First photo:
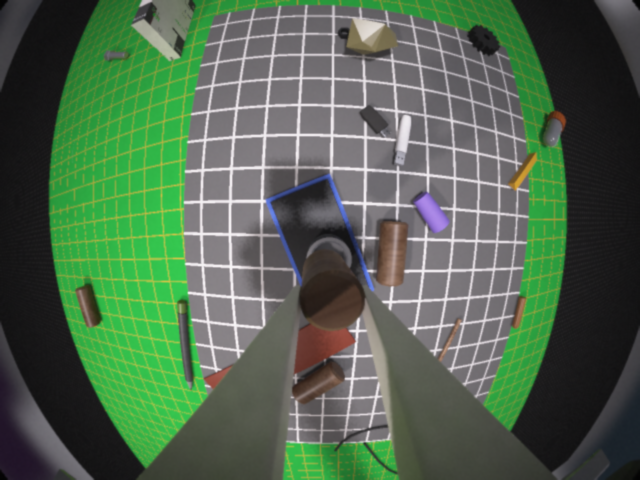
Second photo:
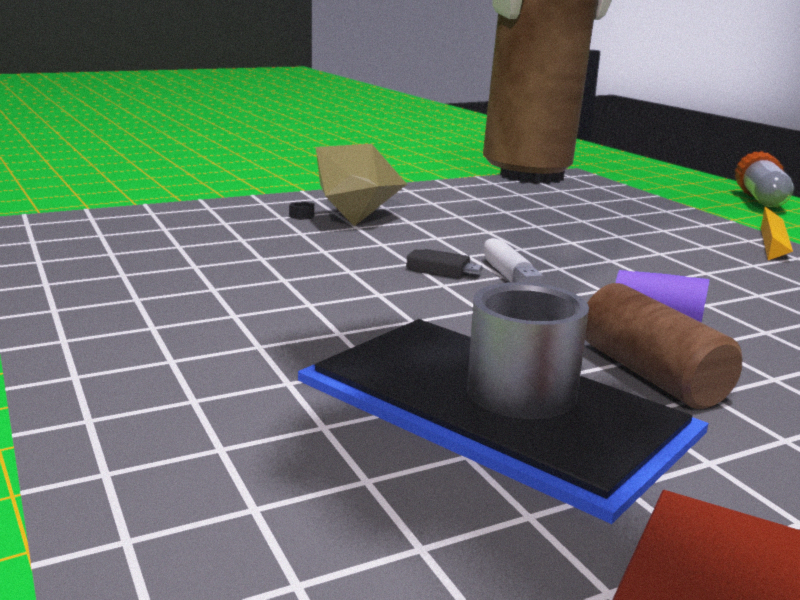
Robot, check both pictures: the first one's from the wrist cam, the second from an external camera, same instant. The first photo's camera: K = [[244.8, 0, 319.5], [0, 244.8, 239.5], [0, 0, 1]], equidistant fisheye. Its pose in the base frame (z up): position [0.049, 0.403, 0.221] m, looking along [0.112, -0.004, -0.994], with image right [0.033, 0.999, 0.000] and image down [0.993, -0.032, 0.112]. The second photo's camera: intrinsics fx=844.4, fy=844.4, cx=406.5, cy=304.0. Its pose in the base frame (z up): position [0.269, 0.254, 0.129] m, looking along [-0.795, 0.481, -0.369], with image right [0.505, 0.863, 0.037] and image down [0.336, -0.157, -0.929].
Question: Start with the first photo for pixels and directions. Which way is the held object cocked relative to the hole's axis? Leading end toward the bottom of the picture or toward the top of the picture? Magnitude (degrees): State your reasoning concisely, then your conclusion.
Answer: Leading end at [324, 269]
50 mm back along its center line: [332, 298]
If it were straight, that would be at [326, 298]
The difference has a component of 0.1 px toward the bottom of the picture
At about 2.33 px/mm, that's 0.1 / 2.33 = 0.0 mm
Its back end leans asin(0.0 / 50) = 0° that way
Answer: 0°

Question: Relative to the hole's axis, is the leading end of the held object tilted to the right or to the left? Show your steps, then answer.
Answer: Leading end at [324, 269]
50 mm back along its center line: [332, 298]
If it were straight, that would be at [326, 298]
The difference has a component of 5.7 px to the right
At about 2.51 px/mm, that's 5.7 / 2.51 = 2.3 mm
Its back end leans asin(2.3 / 50) = 3° that way, so its leading end points to the left
Answer: left

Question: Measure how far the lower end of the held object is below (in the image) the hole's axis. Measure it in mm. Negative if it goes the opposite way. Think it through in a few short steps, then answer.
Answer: Leading end at [324, 269], hole at [329, 259]
Gap along the axis ≈ 41.7 mm
Pushed straight in, it lands at [323, 257]
Its miss has a component of 2.9 px toward the top of the picture
Scale that way ≈ 1.28 px/mm
Offset = 2.9 / 1.28 = 2.3 mm
Answer: -2.3

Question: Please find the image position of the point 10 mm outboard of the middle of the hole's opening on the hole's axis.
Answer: [329, 262]

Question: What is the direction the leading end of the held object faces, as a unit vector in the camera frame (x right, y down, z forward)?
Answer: [-0.05, -0.11, 0.99]

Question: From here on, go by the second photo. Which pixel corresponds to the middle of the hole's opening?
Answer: [530, 302]

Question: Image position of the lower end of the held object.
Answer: [526, 165]

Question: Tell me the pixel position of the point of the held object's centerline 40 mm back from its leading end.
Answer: [545, 16]

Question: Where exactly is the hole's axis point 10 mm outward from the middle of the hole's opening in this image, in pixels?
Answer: [533, 270]

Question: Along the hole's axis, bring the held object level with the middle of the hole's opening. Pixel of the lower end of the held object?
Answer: [514, 301]
